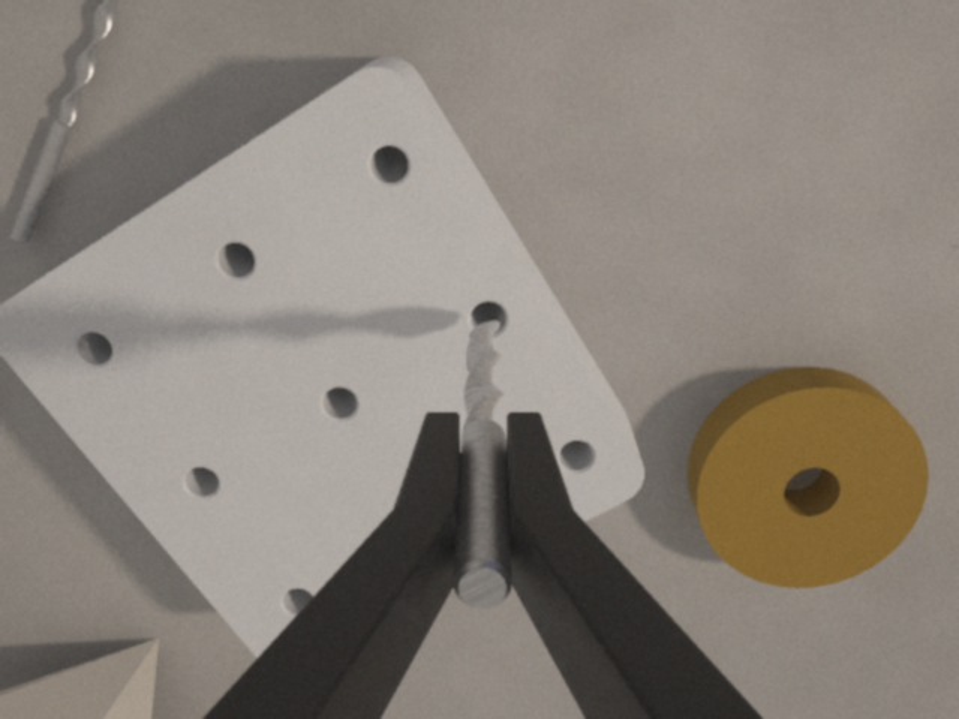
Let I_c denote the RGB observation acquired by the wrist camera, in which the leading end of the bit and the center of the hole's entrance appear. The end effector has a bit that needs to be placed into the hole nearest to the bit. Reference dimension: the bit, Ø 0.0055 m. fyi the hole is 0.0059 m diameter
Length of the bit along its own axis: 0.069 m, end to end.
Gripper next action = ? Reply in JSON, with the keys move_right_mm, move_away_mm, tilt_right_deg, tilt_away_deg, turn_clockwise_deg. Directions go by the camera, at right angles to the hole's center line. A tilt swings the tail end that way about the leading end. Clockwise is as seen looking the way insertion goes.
{"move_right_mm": 0.6, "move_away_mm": -0.1, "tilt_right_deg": 0, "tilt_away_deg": 0, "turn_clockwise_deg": 0}
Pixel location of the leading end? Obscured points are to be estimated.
(484, 330)
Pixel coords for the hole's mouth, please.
(488, 319)
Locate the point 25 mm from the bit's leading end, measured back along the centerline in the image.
(483, 394)
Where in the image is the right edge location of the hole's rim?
(506, 319)
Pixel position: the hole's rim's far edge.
(488, 336)
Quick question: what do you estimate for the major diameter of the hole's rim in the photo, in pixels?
36
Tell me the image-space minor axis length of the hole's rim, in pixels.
34
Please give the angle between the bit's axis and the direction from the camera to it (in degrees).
20
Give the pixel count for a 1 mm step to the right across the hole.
6.1
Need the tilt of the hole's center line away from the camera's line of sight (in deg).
20
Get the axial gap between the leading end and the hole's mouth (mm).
4.9
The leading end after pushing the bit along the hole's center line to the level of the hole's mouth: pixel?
(484, 320)
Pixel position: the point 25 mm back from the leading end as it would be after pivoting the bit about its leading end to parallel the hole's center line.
(483, 394)
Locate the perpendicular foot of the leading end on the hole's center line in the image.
(488, 329)
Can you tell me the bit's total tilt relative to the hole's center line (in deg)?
0
